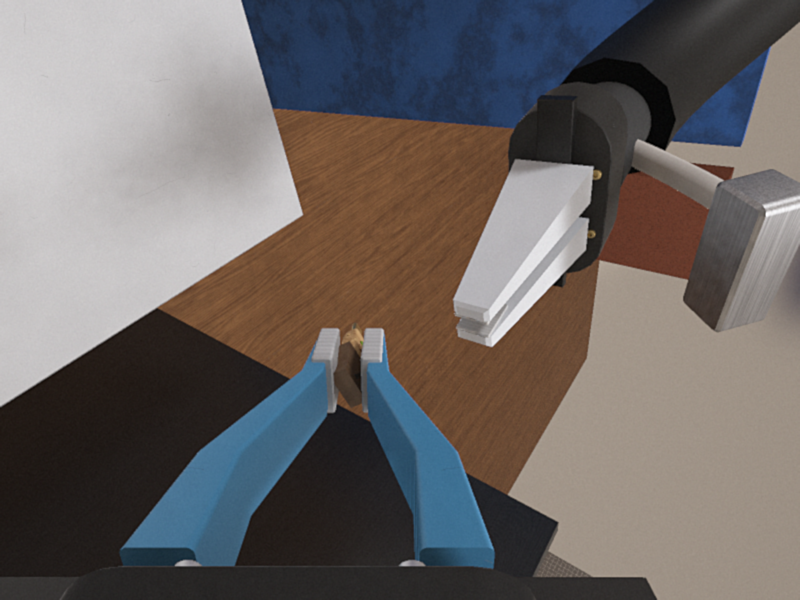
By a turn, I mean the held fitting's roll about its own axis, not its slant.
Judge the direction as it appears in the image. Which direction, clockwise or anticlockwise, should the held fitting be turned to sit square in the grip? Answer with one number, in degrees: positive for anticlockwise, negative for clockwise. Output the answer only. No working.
-27
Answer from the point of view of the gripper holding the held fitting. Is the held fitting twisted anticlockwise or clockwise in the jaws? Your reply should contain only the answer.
anticlockwise
